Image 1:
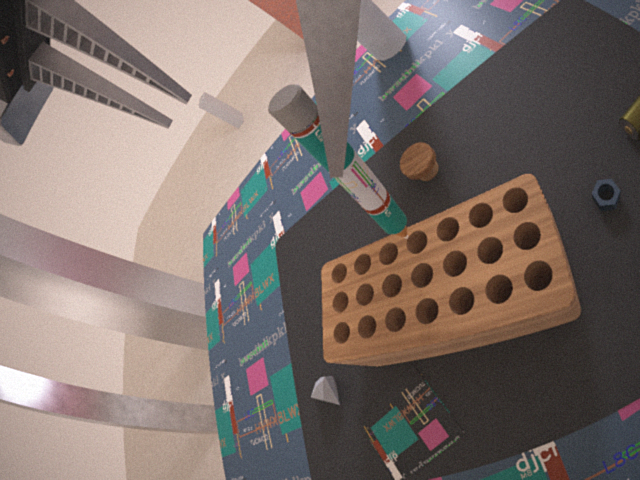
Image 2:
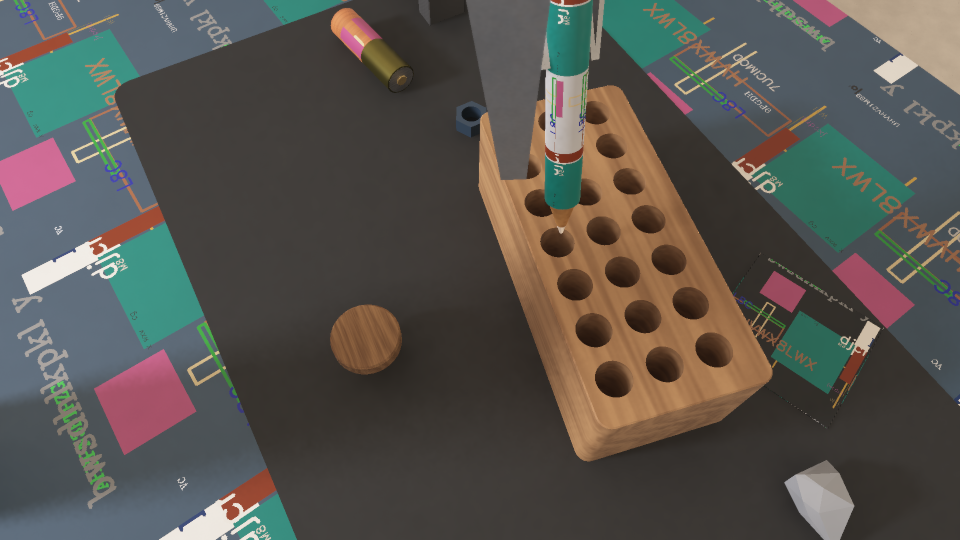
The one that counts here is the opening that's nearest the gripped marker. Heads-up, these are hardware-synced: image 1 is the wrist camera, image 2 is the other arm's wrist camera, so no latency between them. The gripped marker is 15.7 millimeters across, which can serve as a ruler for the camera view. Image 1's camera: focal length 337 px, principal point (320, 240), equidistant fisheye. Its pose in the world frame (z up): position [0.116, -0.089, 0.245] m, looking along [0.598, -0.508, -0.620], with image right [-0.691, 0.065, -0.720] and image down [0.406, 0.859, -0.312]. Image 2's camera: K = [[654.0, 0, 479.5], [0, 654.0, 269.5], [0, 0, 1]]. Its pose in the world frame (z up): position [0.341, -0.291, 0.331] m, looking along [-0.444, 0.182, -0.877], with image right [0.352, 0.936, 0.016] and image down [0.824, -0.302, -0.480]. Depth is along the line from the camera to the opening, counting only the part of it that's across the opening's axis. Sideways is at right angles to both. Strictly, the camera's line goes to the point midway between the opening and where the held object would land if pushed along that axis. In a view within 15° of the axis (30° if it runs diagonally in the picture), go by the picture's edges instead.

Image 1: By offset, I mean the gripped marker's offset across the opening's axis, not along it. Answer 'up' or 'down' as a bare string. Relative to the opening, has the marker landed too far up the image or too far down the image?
down

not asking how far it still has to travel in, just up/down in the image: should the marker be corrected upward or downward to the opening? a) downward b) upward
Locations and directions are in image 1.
b

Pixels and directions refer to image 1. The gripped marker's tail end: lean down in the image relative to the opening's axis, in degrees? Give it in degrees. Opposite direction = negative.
-10.3

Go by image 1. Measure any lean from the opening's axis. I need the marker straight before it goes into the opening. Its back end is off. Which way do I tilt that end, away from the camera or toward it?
Away from the camera.

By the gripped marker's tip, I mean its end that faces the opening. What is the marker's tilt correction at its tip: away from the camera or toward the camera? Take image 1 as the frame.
The tip needs 8.5° toward the camera.

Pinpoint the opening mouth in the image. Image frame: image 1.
(416, 242)

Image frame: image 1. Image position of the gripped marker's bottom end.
(406, 237)

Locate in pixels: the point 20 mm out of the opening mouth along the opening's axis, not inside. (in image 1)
(400, 232)

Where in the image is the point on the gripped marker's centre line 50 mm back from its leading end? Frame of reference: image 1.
(375, 199)

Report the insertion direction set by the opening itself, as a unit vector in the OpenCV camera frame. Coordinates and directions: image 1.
[0.72, 0.31, 0.62]

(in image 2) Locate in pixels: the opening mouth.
(557, 242)

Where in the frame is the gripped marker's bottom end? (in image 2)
(561, 232)

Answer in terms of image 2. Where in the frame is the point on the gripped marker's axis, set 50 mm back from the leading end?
(564, 146)

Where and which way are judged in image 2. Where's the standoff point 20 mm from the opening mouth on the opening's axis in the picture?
(562, 219)

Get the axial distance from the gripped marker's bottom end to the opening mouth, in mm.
11 mm

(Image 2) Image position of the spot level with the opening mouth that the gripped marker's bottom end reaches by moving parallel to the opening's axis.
(558, 244)

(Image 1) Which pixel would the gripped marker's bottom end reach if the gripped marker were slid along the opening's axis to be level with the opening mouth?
(415, 242)
